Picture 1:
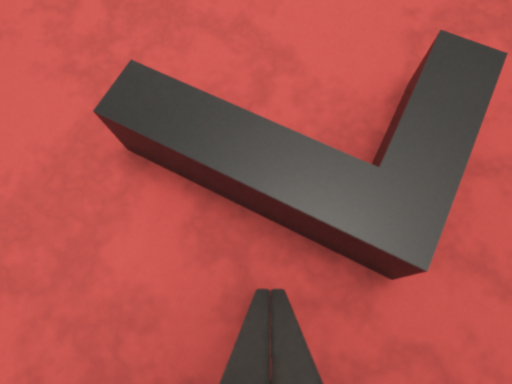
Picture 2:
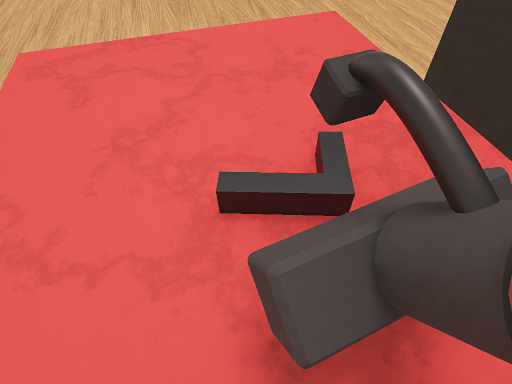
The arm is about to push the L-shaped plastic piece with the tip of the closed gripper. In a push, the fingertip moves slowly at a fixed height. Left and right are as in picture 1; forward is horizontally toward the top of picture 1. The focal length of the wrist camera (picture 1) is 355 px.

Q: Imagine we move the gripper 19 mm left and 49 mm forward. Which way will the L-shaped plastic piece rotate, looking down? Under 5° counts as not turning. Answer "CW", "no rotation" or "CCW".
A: CW

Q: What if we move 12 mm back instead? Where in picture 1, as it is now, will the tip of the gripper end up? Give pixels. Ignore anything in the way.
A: [270, 337]

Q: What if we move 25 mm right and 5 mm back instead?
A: [347, 313]
